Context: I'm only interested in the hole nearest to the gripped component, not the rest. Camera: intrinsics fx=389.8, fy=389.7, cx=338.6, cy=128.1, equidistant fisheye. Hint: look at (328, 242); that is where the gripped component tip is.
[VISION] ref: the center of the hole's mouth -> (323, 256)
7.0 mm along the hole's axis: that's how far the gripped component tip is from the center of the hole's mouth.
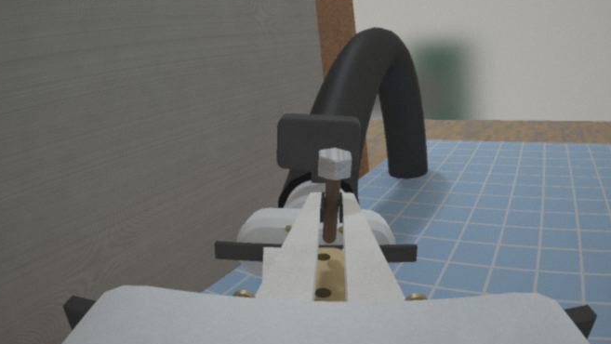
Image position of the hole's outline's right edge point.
(330, 257)
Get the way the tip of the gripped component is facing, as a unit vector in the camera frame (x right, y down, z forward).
[-0.07, 0.95, 0.29]
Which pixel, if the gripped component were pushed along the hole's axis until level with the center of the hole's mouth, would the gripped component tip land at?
(328, 255)
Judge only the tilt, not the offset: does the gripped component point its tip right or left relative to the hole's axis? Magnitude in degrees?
left, 3 deg
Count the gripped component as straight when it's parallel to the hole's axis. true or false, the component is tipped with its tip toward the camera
false
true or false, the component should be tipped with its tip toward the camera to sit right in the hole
true
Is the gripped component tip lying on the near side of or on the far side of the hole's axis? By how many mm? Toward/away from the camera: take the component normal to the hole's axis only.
far side, 1.2 mm
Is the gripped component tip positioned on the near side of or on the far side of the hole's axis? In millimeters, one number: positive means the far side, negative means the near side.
1.2
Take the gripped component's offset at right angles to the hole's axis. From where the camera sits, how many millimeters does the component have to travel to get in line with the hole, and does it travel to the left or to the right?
2.5 mm, to the left
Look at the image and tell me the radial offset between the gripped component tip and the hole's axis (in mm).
2.7 mm
